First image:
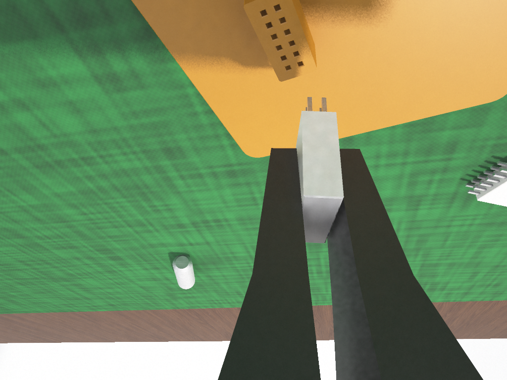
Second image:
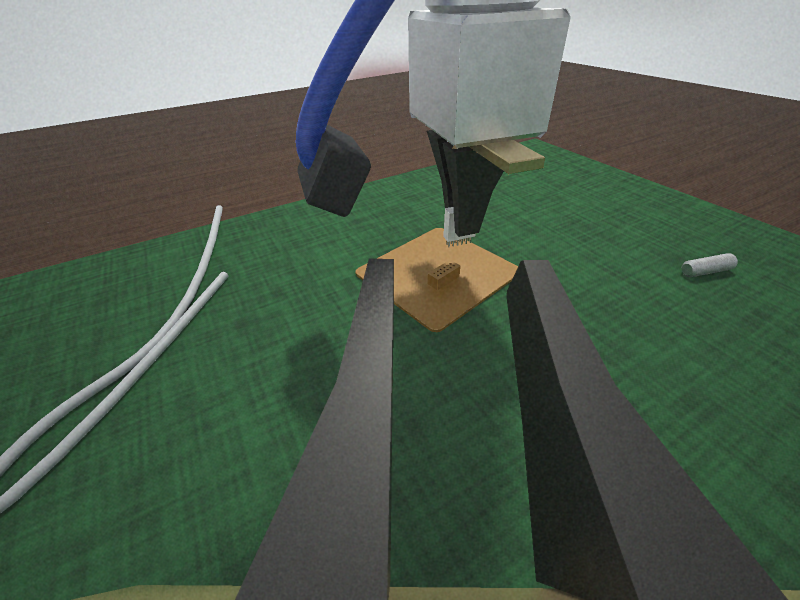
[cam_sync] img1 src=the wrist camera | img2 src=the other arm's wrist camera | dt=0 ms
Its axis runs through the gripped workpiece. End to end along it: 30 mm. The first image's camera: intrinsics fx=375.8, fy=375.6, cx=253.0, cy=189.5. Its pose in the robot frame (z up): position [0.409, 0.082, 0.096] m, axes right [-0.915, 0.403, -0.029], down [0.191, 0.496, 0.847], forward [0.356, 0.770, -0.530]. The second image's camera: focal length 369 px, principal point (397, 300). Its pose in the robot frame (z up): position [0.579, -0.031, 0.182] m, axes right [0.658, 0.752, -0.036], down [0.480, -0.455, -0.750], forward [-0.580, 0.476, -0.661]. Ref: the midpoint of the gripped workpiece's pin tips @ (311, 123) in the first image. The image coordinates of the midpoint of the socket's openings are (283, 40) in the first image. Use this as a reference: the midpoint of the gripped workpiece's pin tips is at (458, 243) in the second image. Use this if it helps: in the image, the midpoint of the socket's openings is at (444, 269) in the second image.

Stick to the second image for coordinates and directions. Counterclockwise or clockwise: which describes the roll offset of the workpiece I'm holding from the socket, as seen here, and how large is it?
Clockwise, 24.1°.
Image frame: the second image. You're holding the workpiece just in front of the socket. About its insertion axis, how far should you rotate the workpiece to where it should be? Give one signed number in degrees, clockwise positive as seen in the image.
-24.1°
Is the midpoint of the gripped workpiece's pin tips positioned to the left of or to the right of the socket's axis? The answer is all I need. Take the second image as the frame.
Right
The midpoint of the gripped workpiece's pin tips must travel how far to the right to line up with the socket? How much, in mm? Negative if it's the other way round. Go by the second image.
-9.2
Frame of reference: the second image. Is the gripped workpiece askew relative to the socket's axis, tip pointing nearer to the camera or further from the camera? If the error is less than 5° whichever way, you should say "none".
none
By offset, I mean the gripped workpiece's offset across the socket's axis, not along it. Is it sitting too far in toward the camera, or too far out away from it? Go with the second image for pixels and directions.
Too far out away from it
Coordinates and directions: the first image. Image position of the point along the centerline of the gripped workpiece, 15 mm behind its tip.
(313, 169)
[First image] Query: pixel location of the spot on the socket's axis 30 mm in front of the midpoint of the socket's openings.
(284, 130)
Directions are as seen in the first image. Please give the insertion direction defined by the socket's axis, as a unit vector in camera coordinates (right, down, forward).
[0.03, -0.85, 0.53]
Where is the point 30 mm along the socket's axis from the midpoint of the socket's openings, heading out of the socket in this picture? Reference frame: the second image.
(446, 235)
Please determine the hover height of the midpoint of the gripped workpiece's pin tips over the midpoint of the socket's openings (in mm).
14.7
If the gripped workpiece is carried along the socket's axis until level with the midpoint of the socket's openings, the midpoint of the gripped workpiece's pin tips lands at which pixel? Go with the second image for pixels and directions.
(457, 259)
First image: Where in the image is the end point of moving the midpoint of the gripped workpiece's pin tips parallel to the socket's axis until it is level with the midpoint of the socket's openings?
(308, 84)
